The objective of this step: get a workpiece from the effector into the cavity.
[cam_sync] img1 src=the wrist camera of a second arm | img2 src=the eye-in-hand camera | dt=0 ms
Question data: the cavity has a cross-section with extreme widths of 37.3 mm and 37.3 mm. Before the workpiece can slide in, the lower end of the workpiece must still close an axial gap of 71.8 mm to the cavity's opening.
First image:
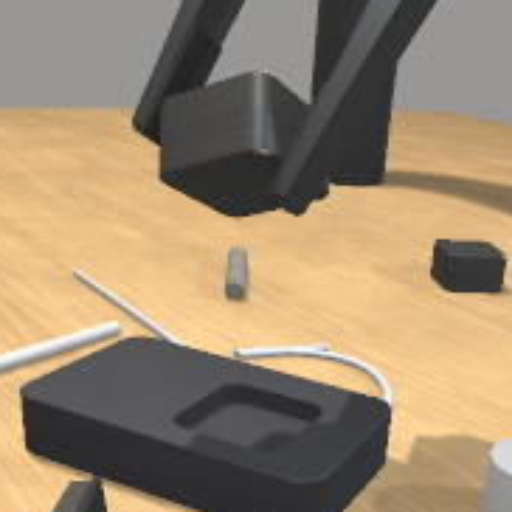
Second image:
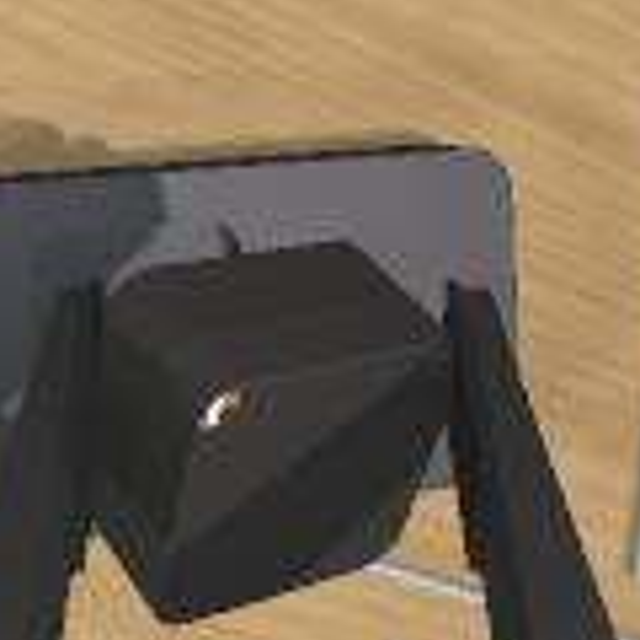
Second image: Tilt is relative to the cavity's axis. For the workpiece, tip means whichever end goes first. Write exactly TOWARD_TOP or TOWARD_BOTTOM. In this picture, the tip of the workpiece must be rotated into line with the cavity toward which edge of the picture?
TOWARD_BOTTOM
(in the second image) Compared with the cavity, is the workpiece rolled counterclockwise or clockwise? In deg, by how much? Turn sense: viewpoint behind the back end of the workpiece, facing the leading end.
5.5° clockwise
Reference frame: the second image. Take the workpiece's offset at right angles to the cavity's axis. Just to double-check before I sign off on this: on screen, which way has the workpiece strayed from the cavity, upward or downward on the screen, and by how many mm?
Upward, 8.1 mm
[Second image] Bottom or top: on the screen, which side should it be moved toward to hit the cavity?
bottom
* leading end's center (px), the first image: (246,187)
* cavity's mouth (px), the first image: (250,414)
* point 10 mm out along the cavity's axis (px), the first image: (251,385)
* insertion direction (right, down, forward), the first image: [-0.09, 0.90, 0.42]
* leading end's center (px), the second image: (218,375)
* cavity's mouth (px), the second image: (141,334)
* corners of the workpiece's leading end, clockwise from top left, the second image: (110,270), (371,233), (303,455), (66,512)
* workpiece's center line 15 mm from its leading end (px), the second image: (284,455)
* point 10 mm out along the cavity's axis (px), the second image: (150,345)
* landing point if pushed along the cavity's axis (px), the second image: (134,288)
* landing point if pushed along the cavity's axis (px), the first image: (238,425)
